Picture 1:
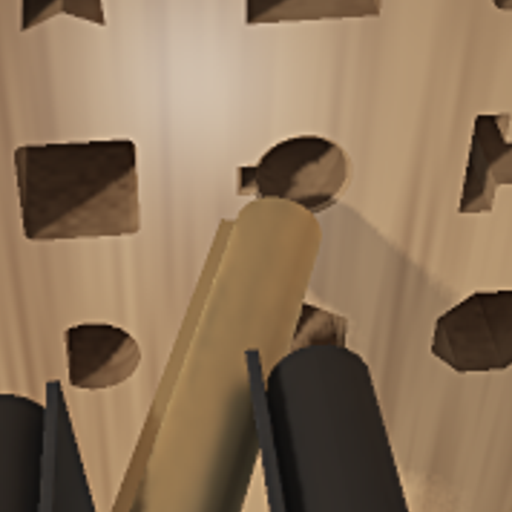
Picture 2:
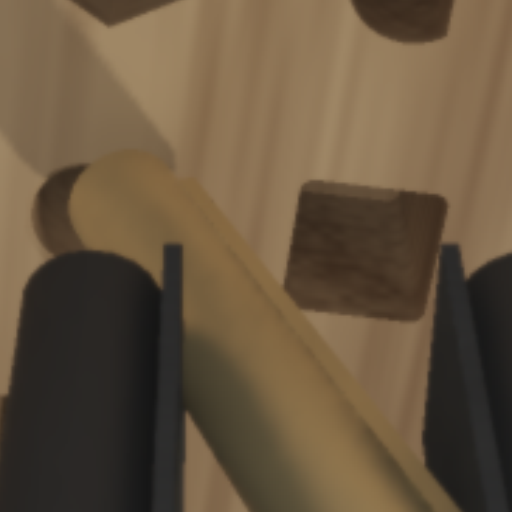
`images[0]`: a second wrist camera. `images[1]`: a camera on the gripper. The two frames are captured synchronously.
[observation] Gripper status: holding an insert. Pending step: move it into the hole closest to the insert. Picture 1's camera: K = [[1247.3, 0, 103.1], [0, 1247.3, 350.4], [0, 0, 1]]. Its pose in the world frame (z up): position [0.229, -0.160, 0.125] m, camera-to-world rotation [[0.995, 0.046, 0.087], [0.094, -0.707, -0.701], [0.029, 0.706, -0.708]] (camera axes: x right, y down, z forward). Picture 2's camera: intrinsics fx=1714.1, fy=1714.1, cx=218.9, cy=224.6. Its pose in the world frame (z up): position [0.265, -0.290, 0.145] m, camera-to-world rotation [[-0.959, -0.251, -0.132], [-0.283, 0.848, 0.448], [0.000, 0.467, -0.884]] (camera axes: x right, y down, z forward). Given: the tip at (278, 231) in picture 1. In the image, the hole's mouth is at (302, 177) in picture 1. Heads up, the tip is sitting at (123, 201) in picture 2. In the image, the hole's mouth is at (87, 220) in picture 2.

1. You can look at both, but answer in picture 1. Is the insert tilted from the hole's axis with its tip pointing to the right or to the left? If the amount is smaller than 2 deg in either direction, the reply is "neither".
Right

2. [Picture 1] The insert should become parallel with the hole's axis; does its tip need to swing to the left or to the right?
Left

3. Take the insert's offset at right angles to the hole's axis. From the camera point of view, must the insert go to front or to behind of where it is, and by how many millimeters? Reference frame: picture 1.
To front, 3.1 mm

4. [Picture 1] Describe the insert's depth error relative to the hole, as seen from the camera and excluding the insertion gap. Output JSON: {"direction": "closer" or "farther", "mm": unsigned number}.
{"direction": "farther", "mm": 3.1}

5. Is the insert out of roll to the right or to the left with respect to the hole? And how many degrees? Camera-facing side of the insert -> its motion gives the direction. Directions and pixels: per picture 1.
7.6 deg left

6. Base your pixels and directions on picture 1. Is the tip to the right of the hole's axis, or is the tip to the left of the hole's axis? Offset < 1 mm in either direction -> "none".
Left

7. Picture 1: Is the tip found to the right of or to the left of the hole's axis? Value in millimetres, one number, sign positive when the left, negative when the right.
3.2
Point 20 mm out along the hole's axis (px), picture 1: (336, 322)
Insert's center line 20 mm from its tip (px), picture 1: (227, 386)
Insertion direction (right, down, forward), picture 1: [-0.03, -0.71, 0.71]
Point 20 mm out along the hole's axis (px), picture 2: (66, 361)
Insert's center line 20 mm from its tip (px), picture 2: (216, 334)
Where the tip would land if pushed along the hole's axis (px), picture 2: (125, 181)
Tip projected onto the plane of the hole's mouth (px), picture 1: (274, 209)

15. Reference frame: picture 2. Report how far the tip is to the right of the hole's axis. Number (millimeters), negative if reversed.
2.5

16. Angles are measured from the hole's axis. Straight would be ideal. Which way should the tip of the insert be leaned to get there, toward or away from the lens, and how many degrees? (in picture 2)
Toward the lens, 3.2°
